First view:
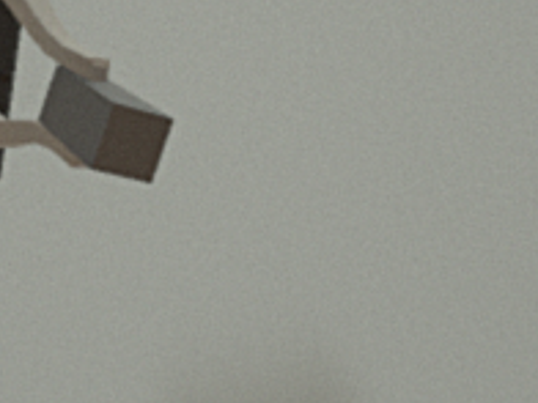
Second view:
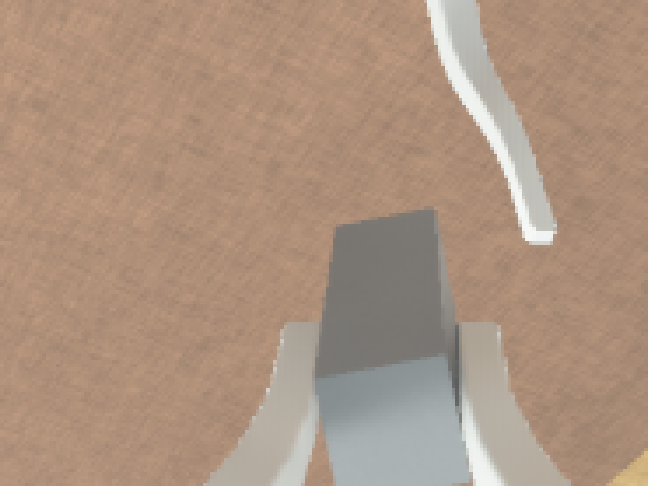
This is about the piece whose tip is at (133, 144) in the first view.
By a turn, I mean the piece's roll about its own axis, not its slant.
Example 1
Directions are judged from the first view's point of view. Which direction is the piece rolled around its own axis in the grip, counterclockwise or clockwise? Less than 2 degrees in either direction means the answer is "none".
clockwise
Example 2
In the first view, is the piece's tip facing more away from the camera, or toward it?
toward
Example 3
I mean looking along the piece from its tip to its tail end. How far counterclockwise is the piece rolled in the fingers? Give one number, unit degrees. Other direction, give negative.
-11
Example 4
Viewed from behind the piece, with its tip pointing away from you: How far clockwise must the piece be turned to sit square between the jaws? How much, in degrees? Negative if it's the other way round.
11
